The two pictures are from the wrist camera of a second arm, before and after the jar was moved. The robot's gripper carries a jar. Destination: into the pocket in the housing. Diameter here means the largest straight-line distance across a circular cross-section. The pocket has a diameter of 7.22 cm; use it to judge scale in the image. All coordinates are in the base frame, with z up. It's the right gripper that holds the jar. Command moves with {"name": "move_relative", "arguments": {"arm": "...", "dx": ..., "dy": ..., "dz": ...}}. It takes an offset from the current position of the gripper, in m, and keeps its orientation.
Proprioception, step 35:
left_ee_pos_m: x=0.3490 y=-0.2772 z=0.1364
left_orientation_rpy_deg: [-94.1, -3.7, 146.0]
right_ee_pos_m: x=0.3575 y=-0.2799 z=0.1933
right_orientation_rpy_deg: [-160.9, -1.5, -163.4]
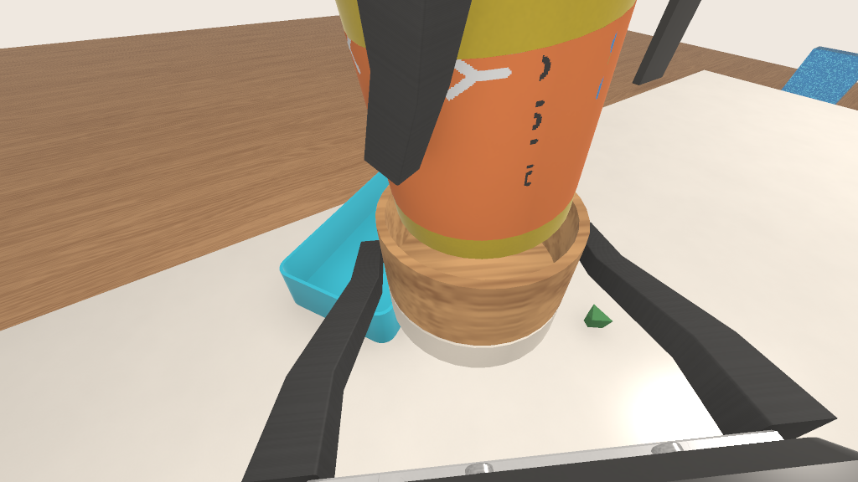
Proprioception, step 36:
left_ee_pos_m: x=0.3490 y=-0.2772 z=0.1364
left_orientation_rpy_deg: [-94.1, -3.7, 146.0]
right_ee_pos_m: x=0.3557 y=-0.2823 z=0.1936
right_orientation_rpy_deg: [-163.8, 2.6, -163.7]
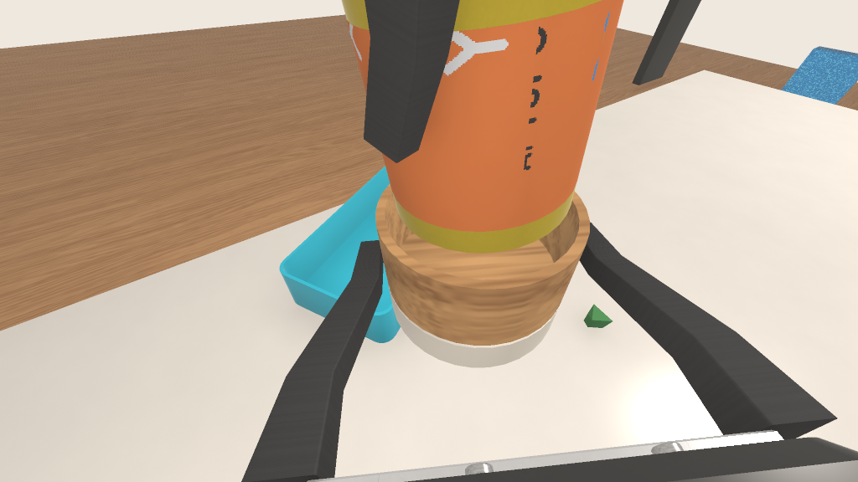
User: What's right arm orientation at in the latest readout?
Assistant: [-163.8, 2.6, -163.7]
